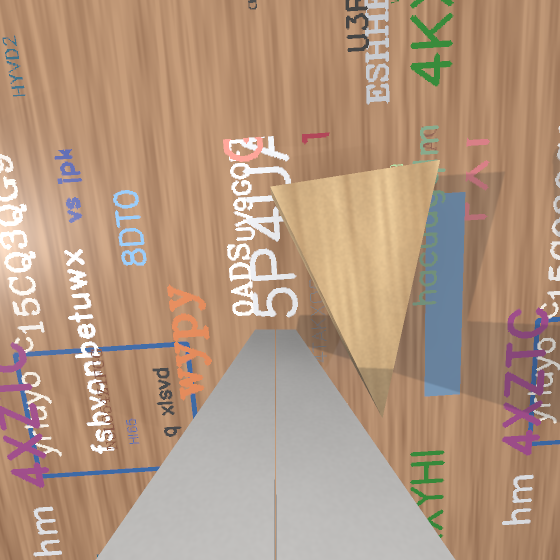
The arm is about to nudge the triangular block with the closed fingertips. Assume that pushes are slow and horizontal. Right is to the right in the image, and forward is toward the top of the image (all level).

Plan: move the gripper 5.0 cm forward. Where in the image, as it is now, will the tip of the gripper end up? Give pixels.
(275, 159)

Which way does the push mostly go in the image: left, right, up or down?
up

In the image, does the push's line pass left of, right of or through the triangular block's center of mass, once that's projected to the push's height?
Left of it

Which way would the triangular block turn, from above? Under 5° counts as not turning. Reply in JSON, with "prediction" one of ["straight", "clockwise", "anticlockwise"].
{"prediction": "clockwise"}
